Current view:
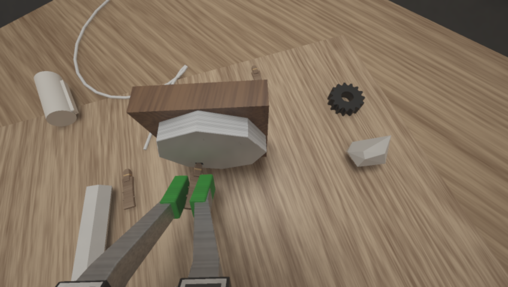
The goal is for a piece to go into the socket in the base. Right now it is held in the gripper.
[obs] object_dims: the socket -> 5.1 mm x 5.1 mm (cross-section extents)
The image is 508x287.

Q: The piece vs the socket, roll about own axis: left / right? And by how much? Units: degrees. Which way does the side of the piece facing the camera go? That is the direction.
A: Can't tell exactly from this view: somewhere between 1.0° right and 65.0° right. A closer look or another angle would help.
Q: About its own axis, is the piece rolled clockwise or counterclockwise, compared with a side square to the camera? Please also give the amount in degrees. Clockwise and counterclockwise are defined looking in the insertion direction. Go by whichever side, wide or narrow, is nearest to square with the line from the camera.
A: Can't tell exactly from this view: somewhere between 60.0° clockwise and 4.0° counterclockwise. I'd look again from closer, or from another side.
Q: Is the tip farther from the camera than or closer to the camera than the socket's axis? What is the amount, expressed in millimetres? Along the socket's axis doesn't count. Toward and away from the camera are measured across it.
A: Hard to tell from this view: probably between 4 mm closer and 7 mm farther. A closer look or another angle would help.
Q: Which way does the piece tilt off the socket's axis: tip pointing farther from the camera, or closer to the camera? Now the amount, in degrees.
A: Can't tell exactly from this view: somewhere between 11.0° closer and 22.0° farther. A closer look or another angle would help.
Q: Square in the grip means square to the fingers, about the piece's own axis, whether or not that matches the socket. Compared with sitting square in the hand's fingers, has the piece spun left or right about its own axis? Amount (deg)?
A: Unclear from this view: somewhere between 11.0° right and 75.0° right. I'd look again from closer, or from another side.
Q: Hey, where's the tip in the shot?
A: (198, 163)
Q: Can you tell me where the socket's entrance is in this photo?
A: (199, 163)
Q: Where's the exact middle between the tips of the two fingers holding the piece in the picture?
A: (195, 182)
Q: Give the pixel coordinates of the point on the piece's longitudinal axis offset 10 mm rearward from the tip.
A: (196, 177)
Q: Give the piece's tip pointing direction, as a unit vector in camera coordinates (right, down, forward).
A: [-0.02, -0.81, 0.59]
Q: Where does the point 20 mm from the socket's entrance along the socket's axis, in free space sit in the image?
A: (197, 193)
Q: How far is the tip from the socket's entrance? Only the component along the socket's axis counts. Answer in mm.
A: 1 mm
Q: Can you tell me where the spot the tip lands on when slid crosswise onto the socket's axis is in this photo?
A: (199, 164)
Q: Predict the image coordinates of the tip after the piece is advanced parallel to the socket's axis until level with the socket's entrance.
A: (198, 163)
